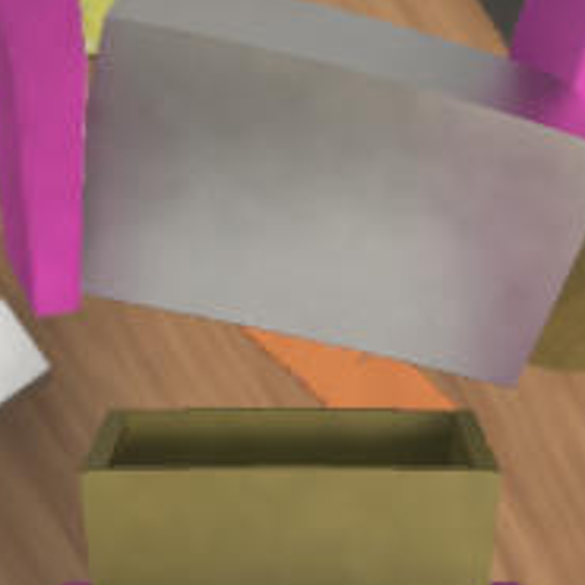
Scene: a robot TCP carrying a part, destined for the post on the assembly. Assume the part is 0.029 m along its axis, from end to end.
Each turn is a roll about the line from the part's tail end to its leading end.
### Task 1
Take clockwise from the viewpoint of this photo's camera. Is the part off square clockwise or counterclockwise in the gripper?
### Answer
clockwise

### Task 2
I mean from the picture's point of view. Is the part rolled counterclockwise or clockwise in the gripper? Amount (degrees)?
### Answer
27 degrees clockwise

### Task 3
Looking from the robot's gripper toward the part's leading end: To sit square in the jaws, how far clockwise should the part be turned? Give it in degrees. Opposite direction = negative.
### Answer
-27

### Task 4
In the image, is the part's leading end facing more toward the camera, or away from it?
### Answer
away
